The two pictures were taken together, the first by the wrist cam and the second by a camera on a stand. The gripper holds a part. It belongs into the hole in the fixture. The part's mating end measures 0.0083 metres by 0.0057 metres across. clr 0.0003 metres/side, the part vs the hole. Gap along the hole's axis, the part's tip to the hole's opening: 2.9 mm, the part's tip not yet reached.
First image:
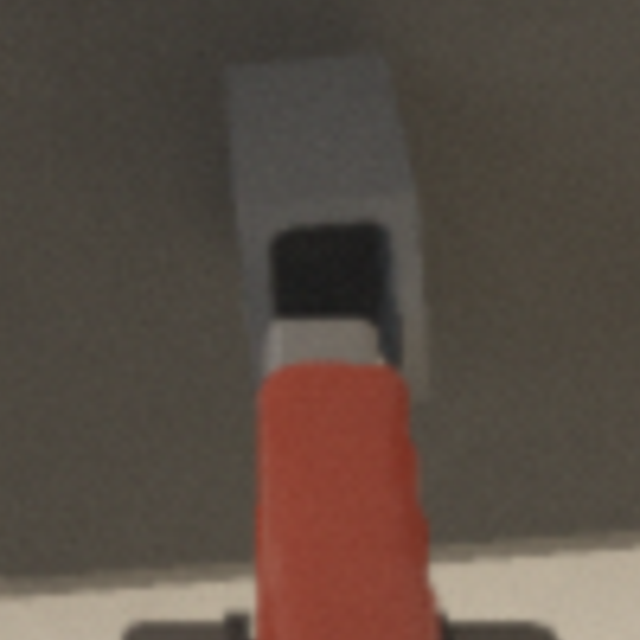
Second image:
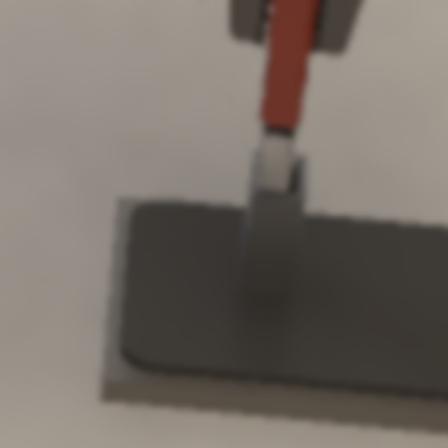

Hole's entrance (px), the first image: [336, 304]
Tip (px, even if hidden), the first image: [320, 391]
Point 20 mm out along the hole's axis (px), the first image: [361, 460]
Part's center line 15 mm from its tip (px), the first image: [330, 509]
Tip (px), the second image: [274, 175]
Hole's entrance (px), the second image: [279, 175]
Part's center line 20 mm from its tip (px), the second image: [285, 82]
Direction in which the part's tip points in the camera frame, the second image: [-0.03, 0.74, 0.68]
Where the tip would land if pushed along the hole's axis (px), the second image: [272, 188]
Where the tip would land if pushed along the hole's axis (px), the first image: [317, 369]

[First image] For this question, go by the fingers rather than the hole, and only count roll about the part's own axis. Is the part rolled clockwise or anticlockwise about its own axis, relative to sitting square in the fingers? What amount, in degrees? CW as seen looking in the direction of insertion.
0 degrees

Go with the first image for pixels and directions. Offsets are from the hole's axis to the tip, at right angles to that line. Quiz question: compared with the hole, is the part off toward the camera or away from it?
Away from it

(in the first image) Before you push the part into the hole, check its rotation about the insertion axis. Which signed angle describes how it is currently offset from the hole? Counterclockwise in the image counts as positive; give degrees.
-5°

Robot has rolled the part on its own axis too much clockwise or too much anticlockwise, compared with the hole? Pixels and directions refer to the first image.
clockwise

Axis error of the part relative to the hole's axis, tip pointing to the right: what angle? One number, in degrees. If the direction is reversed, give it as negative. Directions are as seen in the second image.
+1

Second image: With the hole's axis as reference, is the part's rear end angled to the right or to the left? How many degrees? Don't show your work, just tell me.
1 degree left
